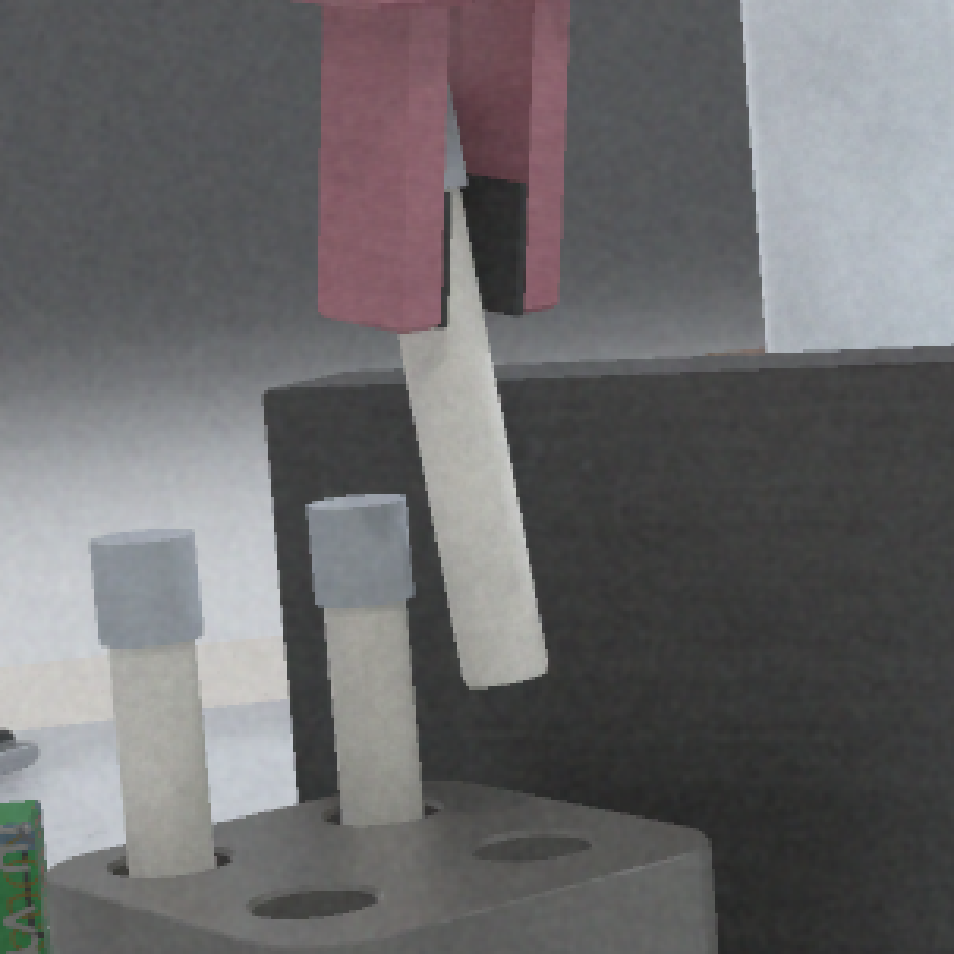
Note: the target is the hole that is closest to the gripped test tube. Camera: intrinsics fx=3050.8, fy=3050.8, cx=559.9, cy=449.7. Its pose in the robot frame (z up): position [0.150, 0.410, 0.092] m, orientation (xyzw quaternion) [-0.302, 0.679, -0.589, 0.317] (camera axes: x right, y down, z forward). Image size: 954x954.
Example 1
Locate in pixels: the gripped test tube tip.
(506, 679)
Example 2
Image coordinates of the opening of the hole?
(531, 844)
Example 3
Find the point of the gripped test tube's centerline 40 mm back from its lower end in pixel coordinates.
(445, 351)
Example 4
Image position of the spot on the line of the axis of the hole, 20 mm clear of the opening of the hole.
(518, 679)
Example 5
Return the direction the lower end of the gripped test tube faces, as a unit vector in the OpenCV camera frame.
[0.18, 0.98, 0.06]
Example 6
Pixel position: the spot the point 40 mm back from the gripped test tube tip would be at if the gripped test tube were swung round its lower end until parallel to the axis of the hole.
(480, 347)
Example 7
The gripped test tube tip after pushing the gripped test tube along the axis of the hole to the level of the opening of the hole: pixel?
(519, 835)
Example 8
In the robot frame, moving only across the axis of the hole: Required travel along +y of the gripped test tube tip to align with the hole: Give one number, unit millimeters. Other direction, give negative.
2
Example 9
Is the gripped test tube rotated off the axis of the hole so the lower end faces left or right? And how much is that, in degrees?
right, 6 deg
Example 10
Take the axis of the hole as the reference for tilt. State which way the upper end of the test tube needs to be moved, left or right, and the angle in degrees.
Right, 6 degrees
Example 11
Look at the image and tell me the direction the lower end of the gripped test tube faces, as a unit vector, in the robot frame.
[-0.10, -0.06, -0.99]
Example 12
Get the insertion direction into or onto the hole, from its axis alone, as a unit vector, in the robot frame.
[0.00, 0.00, -1.00]
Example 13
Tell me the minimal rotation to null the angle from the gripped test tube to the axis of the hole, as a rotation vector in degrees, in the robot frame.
[3, -6, 0]
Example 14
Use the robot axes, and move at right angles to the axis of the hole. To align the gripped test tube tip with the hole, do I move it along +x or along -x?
-x
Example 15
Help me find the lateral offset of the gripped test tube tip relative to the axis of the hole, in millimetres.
5 mm
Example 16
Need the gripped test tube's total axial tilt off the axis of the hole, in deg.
7 deg
